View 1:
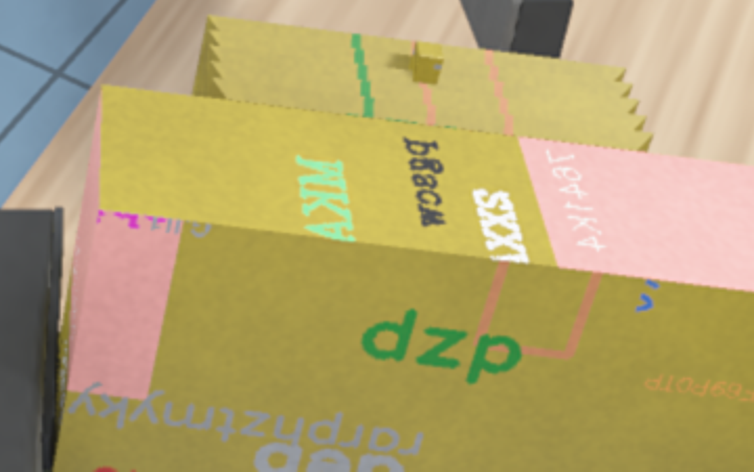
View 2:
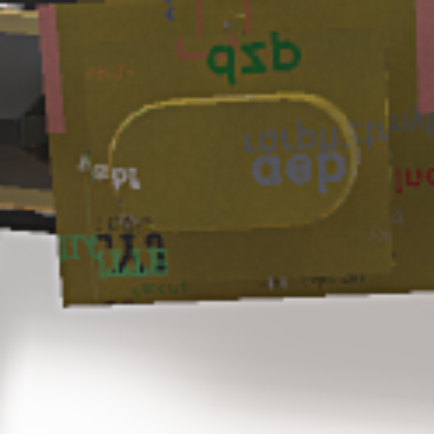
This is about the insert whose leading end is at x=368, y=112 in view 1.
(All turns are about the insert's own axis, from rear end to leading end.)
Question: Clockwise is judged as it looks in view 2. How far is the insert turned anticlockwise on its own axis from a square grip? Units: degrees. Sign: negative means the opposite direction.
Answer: 8
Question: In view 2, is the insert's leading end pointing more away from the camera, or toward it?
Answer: toward
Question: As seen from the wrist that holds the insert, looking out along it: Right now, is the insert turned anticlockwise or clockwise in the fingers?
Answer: clockwise
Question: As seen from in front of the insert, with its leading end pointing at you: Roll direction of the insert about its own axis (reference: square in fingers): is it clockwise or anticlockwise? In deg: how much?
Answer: anticlockwise, 8°
